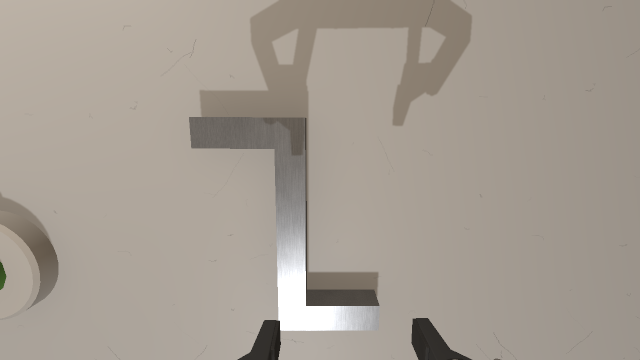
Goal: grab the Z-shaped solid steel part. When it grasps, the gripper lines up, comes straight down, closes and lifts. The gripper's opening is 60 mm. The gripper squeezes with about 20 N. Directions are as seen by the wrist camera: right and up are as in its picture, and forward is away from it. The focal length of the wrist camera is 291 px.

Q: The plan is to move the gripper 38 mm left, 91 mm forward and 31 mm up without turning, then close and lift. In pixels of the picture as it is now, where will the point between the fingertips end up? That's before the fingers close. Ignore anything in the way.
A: (285, 229)

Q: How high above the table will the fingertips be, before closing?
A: 20 mm

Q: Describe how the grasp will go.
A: It's held firmly, and lifts cleanly.

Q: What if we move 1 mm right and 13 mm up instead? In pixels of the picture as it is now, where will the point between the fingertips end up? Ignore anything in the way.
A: (348, 302)

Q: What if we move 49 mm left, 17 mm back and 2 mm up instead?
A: (226, 347)

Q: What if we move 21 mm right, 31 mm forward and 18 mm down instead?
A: (377, 334)

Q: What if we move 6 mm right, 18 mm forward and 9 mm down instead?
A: (353, 330)
